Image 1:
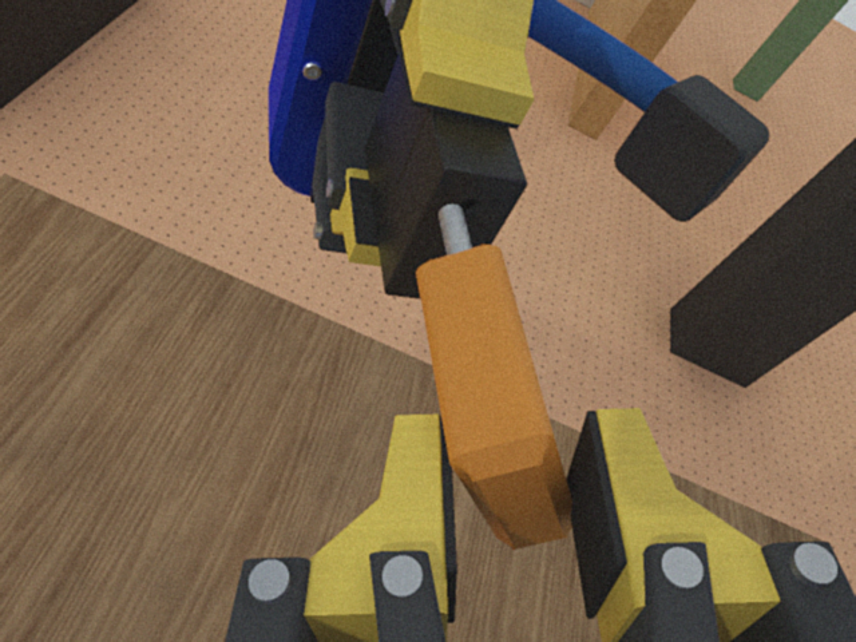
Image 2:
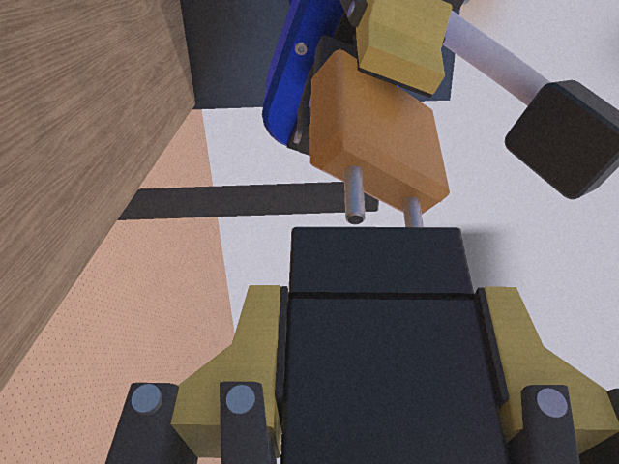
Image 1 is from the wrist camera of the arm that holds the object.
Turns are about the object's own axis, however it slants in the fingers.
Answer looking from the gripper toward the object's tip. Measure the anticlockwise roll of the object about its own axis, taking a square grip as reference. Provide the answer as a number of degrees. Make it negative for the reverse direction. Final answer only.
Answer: 14.4
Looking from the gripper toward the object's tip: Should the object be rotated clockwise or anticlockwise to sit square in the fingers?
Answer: Clockwise
